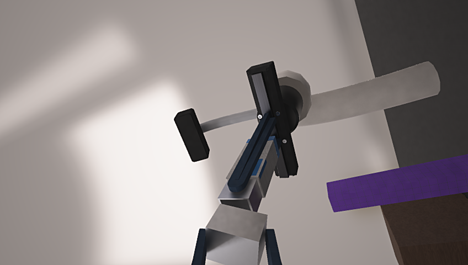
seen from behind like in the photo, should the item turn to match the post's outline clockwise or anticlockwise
anticlockwise
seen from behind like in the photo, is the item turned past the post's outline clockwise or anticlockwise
clockwise
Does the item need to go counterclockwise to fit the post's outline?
Yes
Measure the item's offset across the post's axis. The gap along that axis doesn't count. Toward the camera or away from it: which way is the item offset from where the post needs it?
Toward
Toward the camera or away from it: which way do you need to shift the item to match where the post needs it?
Away
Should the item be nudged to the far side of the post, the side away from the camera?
Yes
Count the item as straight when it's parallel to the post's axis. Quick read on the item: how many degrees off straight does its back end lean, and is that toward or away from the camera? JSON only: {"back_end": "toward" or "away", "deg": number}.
{"back_end": "toward", "deg": 8}
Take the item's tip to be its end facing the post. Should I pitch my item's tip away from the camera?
No.
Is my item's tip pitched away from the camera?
Yes.
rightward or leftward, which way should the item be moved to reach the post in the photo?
leftward
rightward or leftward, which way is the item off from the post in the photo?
rightward
